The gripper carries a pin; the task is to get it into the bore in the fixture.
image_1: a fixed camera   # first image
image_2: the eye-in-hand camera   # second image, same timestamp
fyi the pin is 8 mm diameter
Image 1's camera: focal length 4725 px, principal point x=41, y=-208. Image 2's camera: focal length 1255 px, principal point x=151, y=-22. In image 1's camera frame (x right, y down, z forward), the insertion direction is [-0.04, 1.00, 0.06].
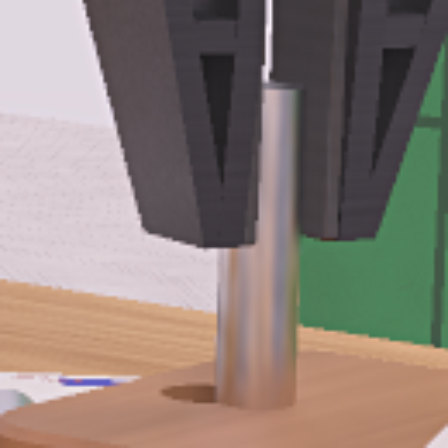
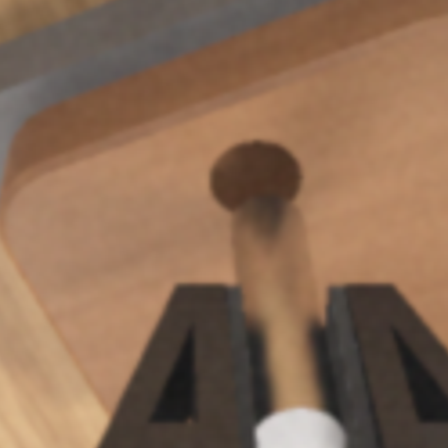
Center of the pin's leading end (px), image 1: x=254, y=401
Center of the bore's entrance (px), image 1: x=209, y=394
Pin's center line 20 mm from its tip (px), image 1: x=261, y=199
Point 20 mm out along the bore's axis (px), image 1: x=218, y=194
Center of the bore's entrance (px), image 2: x=255, y=179
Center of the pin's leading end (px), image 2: x=267, y=225
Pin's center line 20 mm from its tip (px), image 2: x=285, y=353
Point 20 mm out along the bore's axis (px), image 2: x=272, y=306
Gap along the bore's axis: 0.2 mm
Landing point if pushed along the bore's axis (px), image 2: x=267, y=224
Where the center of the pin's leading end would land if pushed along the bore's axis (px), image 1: x=254, y=404
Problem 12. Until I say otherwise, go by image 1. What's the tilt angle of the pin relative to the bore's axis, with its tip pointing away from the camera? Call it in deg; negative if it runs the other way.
-1.0
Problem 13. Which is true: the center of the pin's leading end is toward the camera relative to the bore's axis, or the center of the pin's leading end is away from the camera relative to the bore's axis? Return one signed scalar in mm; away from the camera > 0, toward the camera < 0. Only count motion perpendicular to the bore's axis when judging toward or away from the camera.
-4.0
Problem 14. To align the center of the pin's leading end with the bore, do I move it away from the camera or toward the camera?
Away
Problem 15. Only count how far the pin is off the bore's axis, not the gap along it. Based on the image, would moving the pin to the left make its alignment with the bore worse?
No
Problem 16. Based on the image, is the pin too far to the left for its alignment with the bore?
No
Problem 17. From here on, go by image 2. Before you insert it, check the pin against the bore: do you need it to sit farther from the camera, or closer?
Closer
